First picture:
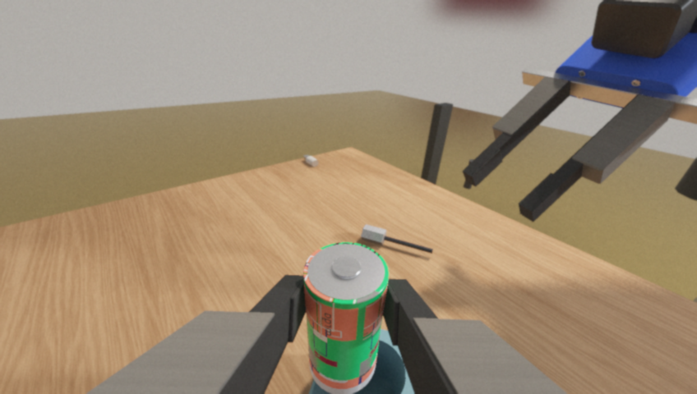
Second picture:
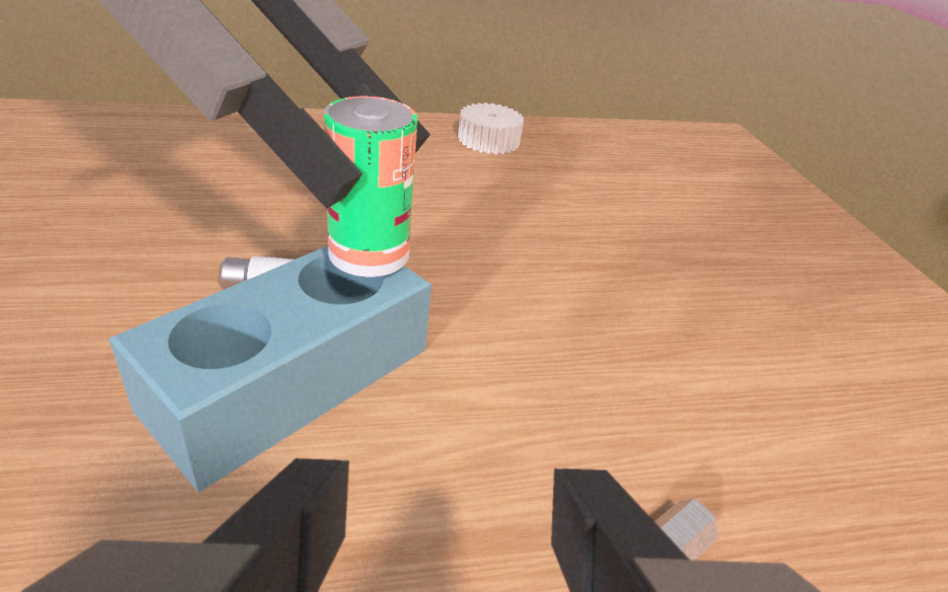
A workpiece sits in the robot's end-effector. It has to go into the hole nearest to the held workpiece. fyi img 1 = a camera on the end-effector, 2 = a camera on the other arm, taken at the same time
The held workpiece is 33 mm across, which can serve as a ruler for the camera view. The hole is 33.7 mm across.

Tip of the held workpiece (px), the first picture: [342, 358]
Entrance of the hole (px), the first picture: [372, 369]
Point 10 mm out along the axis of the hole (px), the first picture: [373, 358]
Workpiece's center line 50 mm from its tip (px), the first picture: [345, 288]
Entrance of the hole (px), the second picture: [341, 277]
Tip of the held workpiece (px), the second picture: [369, 253]
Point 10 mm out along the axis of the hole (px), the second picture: [341, 257]
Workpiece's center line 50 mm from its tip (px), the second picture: [370, 141]
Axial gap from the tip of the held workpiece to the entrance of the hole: 4.8 mm
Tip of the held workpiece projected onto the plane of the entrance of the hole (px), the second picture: [369, 262]
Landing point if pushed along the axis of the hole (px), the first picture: [342, 364]

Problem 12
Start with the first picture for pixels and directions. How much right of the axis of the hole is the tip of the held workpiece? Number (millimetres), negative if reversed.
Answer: -15.2

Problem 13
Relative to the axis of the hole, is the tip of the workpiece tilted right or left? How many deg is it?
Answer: 0°

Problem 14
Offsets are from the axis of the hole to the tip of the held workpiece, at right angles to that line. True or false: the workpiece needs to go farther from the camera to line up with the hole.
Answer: False
